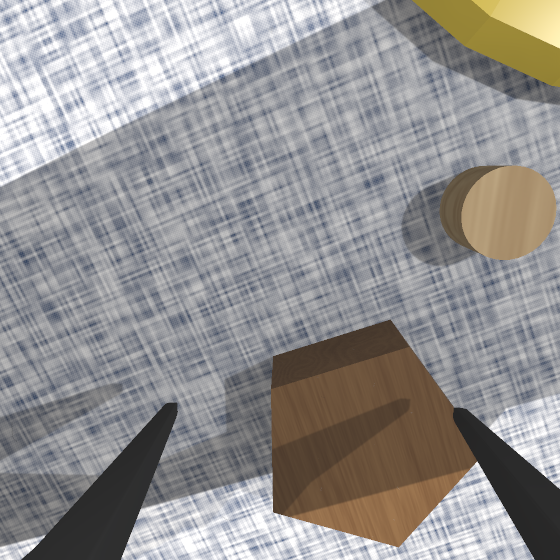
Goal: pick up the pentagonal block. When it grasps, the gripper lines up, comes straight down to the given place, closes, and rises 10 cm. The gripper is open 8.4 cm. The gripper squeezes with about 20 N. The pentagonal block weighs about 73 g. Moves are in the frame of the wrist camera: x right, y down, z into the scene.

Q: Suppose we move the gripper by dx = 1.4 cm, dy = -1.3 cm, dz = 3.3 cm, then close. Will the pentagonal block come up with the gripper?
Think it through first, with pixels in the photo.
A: Open fingertips: [235, 348] and [459, 352]
Their height above the table: 1.2 cm
Way in: clear.
The fingers overlap it by 1.8 cm from their tips.
They only catch its edge, so the first finger pushes it aside.
Answer: No.

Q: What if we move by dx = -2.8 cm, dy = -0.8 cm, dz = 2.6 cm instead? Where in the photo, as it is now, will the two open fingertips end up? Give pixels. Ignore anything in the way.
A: [113, 367] and [347, 371]

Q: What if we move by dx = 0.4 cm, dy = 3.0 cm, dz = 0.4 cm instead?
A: [191, 499] and [460, 504]
